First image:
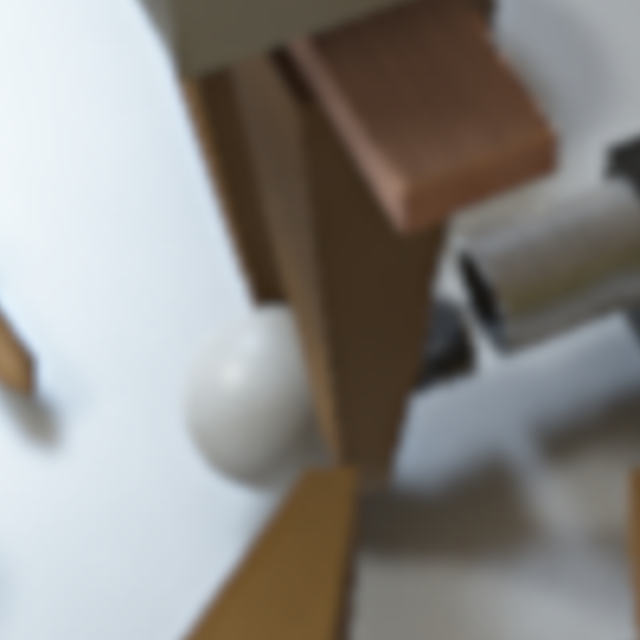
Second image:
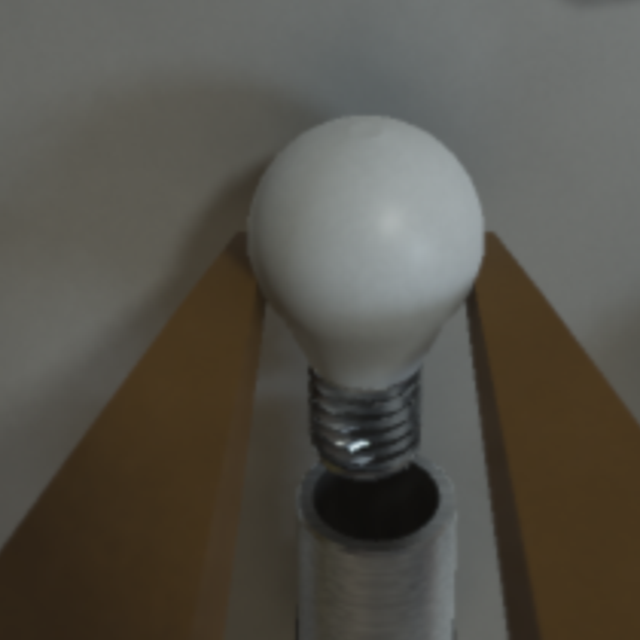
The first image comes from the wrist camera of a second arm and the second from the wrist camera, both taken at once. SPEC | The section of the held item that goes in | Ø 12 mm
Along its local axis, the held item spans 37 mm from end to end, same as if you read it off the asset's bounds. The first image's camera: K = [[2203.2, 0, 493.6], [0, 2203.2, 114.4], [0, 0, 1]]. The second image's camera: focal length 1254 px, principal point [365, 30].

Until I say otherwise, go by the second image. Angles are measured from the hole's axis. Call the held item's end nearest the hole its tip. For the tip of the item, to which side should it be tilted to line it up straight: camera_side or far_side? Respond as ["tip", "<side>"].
["tip", "camera_side"]
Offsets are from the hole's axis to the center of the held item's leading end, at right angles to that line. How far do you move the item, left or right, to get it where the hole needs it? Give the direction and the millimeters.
1 mm right
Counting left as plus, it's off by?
1 mm
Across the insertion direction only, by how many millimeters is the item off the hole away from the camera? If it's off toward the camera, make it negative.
+4 mm
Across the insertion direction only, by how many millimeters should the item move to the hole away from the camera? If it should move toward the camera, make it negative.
-4 mm
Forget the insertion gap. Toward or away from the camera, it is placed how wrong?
Too far away from the camera
